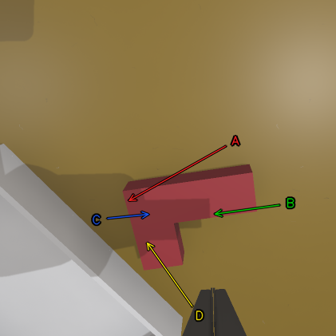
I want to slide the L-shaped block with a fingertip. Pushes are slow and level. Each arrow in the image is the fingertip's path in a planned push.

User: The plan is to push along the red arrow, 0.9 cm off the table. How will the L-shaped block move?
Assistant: It slides, and turns counterclockwise by about 10° (seen from above).
